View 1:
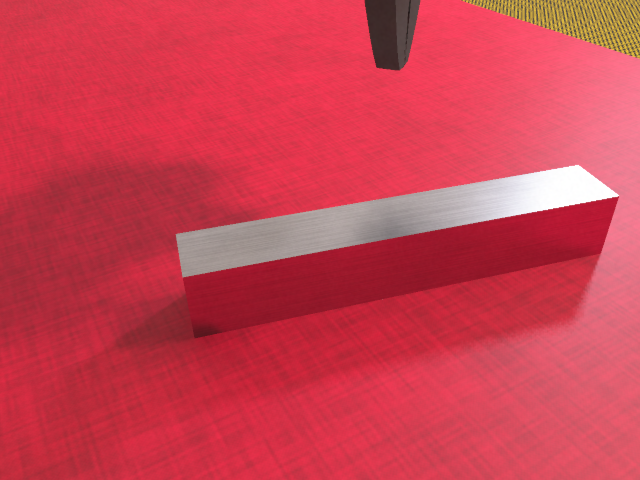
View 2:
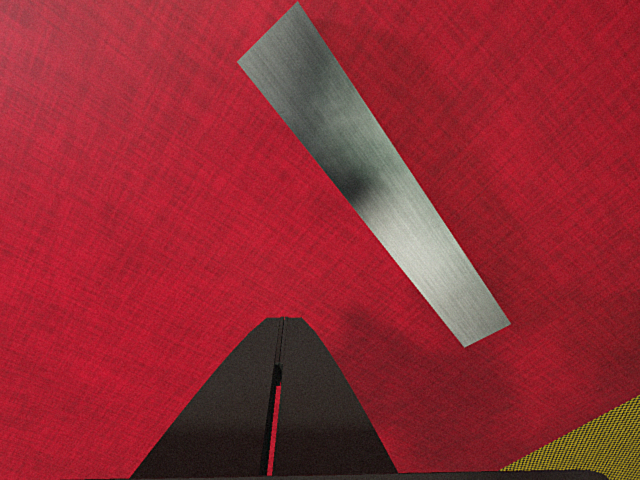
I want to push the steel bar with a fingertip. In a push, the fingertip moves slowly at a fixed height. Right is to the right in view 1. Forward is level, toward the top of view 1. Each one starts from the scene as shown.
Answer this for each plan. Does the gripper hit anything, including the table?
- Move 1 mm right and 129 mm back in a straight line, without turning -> No.
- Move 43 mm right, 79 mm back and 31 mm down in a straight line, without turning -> No.
